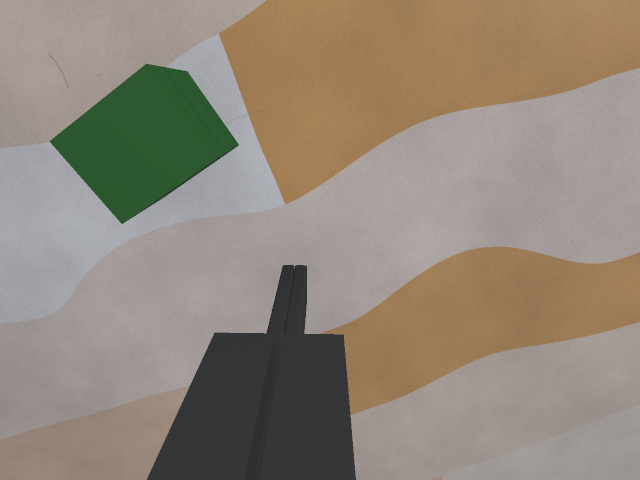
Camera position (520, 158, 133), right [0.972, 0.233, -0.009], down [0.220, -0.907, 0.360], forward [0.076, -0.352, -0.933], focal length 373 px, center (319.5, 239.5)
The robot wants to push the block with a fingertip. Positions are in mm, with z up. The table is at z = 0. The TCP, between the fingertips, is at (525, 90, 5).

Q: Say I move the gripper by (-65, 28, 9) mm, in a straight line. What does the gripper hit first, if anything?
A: The block
